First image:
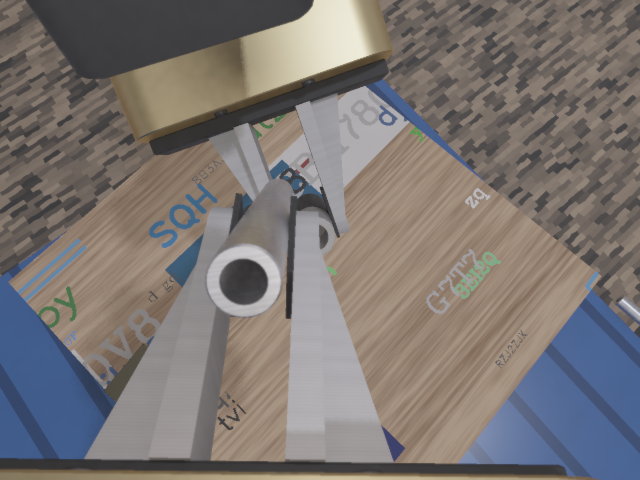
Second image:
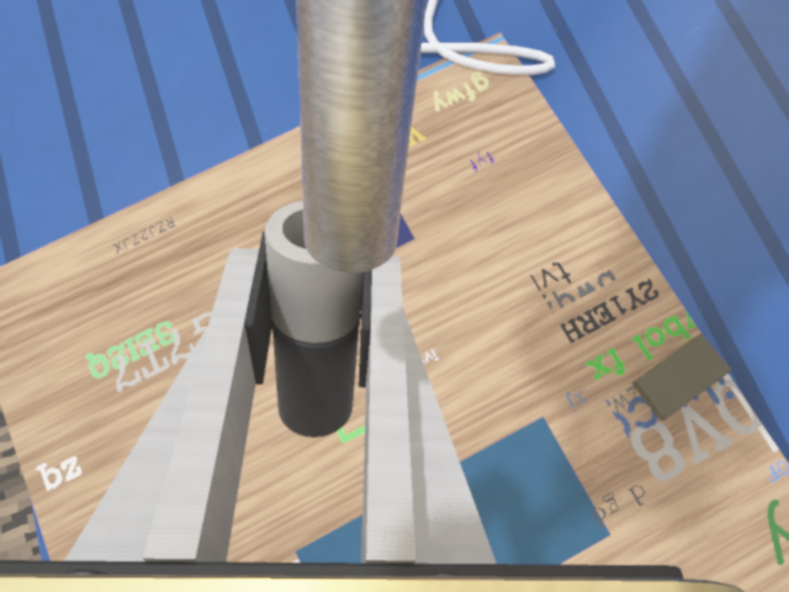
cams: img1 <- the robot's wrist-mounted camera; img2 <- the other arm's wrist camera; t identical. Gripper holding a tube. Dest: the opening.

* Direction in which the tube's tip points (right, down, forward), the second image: [-0.10, 0.67, 0.73]
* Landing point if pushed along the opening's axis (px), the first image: [279, 185]
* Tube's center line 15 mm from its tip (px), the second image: [356, 127]
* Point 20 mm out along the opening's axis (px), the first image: [316, 252]
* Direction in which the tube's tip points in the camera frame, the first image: [-0.05, -0.20, 0.98]
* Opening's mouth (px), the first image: [314, 237]
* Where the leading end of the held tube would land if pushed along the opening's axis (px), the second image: [344, 339]
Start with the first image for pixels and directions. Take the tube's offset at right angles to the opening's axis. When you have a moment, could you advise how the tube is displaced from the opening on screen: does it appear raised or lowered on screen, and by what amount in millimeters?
Raised, 21 mm
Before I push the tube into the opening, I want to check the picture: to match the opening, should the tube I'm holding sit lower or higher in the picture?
lower
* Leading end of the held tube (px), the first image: [278, 194]
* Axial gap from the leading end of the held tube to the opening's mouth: 18 mm
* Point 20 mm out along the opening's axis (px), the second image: [317, 118]
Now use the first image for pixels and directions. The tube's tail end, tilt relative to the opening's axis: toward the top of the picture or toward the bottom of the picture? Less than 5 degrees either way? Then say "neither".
neither
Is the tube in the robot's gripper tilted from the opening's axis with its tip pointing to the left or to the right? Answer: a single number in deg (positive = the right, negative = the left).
+1
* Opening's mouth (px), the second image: [316, 228]
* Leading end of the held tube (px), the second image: [350, 239]
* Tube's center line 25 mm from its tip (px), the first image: [274, 204]
